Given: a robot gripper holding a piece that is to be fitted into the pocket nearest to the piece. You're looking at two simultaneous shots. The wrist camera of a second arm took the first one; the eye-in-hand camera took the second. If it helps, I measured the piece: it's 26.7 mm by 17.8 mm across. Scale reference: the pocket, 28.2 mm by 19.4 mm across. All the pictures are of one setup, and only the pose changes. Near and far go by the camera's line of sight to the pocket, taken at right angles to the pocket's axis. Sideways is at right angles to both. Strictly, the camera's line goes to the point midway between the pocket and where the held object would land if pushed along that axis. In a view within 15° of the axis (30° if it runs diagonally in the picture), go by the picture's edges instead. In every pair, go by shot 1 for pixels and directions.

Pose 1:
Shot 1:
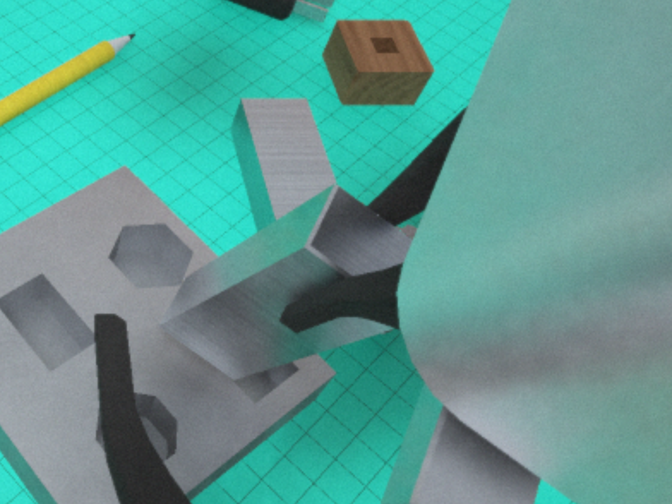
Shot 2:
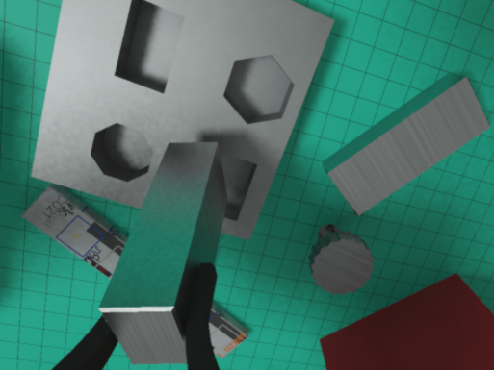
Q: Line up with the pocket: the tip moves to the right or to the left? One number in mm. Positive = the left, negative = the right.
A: -12
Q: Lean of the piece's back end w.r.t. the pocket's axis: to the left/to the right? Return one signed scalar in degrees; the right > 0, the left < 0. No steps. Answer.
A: 19
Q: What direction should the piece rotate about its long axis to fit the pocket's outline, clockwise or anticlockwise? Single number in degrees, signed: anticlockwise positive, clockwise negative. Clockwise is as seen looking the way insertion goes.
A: -24
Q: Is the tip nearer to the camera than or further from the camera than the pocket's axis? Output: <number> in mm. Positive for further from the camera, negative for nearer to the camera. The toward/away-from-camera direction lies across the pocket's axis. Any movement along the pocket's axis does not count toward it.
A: -8
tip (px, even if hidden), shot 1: [208, 328]
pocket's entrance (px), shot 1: [244, 351]

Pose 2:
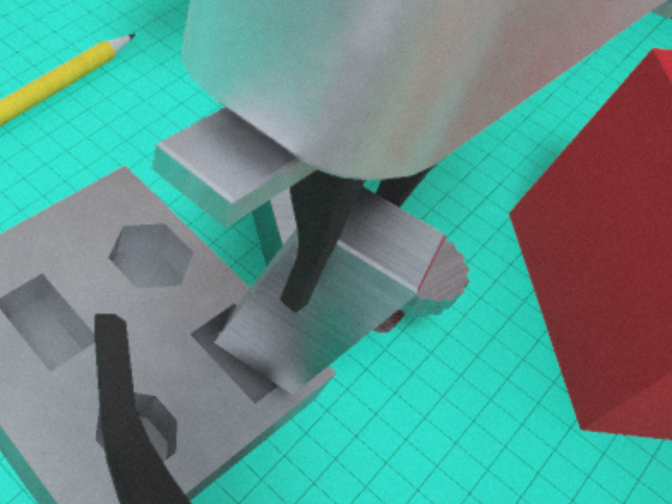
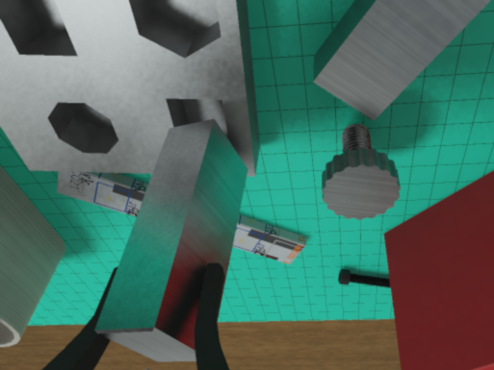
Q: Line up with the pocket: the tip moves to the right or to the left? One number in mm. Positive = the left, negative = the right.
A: 5
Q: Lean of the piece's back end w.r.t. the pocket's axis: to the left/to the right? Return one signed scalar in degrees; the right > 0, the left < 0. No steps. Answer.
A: 6
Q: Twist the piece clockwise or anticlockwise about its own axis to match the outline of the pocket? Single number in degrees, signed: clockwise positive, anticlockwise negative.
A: 19
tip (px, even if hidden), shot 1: [265, 346]
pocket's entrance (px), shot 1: [244, 351]
